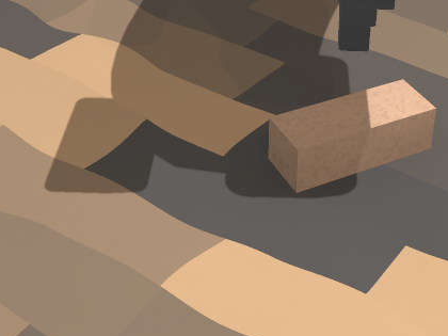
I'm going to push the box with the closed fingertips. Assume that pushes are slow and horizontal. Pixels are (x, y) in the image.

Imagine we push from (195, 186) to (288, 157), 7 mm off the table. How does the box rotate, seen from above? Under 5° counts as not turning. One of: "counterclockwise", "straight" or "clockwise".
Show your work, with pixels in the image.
In the image, it goes mostly right.
The center of mass is at (352, 133). Projected to the push's height, it's at (351, 140).
The push's line passes through the center of mass.
Pushing right, through the center of mass, slides it with almost no turn.
Answer: straight
